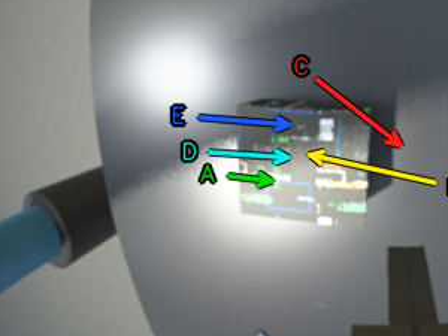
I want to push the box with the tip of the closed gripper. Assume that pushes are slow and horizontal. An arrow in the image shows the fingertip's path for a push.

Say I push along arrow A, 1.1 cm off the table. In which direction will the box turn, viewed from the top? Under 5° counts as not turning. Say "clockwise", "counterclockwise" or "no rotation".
counterclockwise
